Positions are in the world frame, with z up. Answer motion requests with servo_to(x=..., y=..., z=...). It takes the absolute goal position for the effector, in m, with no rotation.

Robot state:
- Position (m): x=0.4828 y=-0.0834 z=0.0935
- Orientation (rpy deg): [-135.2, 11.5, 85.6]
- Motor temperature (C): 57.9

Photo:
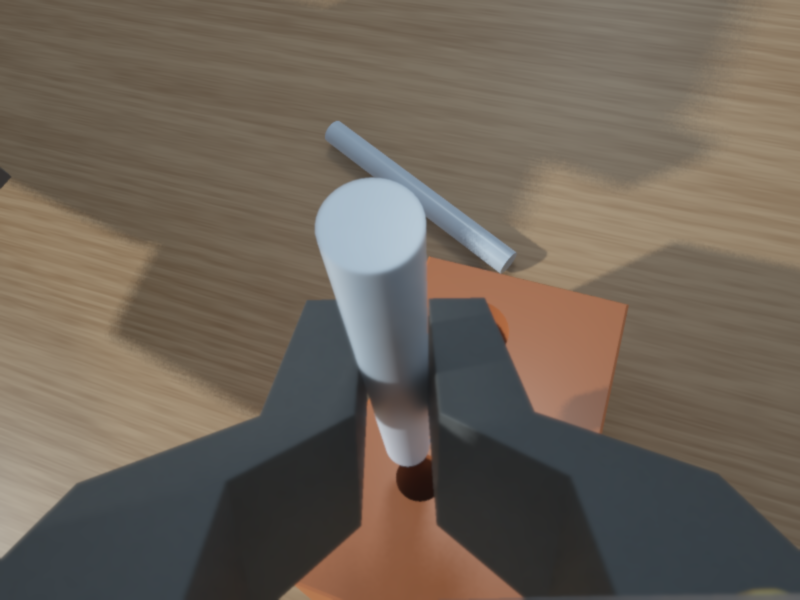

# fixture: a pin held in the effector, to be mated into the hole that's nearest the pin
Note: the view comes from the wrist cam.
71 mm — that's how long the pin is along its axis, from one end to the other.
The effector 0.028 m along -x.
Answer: servo_to(x=0.4548, y=-0.0834, z=0.0935)
